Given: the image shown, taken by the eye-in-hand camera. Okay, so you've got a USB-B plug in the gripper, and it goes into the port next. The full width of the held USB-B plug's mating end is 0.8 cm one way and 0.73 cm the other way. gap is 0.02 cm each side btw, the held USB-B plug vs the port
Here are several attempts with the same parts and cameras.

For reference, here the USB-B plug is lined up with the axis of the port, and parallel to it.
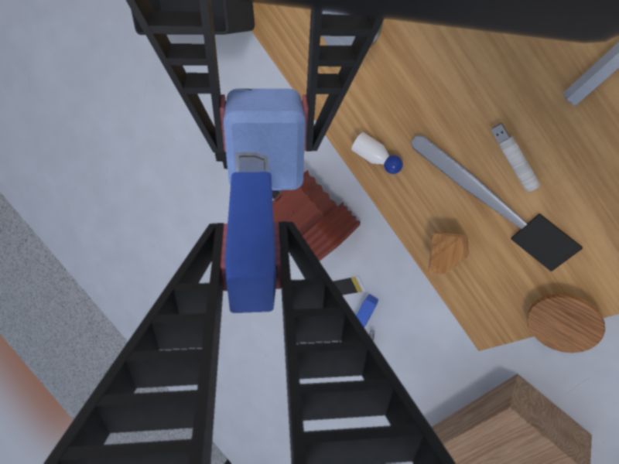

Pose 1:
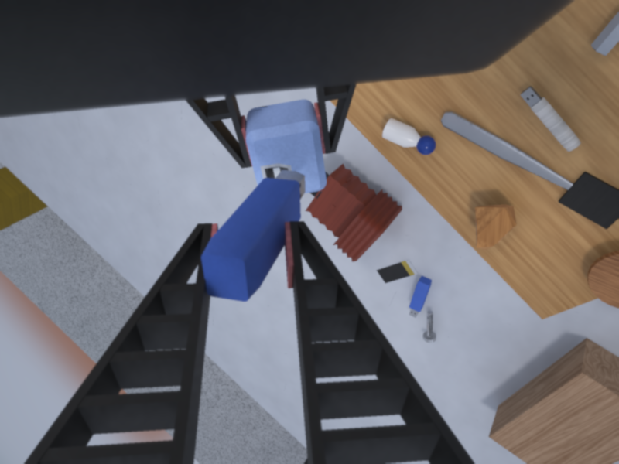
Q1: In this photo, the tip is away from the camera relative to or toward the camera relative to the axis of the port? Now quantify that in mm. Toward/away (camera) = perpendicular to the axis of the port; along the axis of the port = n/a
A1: Toward, 4.5 mm

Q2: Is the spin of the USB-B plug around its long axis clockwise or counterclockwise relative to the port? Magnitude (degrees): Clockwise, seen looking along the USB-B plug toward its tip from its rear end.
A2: Clockwise, 6 deg

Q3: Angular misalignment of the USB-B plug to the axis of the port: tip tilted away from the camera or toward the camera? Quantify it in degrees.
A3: Away, 11 deg
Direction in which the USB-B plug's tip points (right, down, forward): [0.26, -0.49, 0.83]
